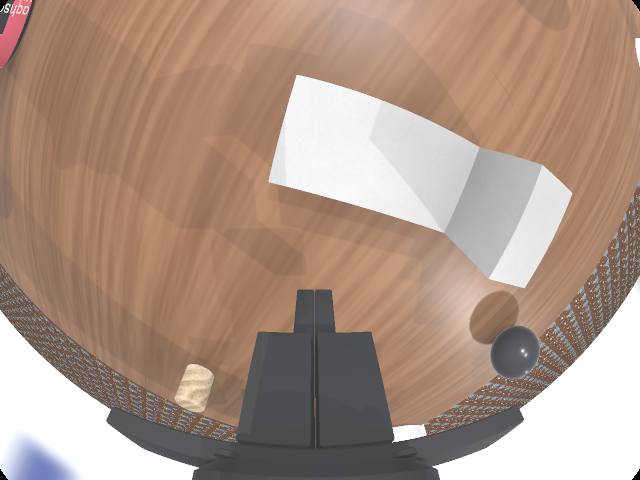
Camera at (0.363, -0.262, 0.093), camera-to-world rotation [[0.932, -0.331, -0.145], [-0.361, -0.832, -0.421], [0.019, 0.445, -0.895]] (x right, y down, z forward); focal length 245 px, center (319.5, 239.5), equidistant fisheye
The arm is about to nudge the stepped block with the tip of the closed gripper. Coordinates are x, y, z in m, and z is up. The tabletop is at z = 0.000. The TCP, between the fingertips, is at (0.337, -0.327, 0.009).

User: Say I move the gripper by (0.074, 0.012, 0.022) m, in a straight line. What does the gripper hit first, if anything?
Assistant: The stepped block

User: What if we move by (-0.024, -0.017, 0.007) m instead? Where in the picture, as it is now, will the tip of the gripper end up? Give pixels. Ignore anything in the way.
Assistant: (281, 342)

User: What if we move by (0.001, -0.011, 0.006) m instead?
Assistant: (325, 321)

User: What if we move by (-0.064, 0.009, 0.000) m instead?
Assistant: (194, 314)

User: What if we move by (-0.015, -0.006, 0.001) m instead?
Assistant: (289, 316)

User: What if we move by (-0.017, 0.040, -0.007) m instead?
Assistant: (242, 226)
